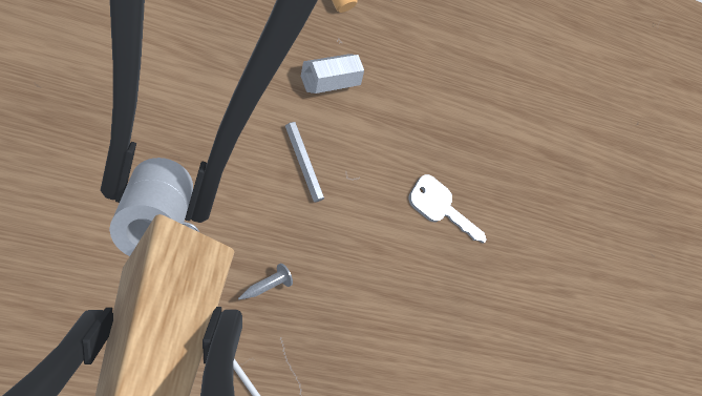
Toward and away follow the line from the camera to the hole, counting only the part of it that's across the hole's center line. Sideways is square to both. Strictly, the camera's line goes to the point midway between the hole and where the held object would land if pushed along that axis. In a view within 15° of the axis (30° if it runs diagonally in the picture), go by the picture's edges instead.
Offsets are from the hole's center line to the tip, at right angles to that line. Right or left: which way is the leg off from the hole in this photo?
It's off to the right.

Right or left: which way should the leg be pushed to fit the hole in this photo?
It should be pushed to the left.

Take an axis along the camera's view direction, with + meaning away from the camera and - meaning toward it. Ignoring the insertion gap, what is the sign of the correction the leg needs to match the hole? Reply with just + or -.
+

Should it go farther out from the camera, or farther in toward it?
Farther out from the camera, 3.9 mm.
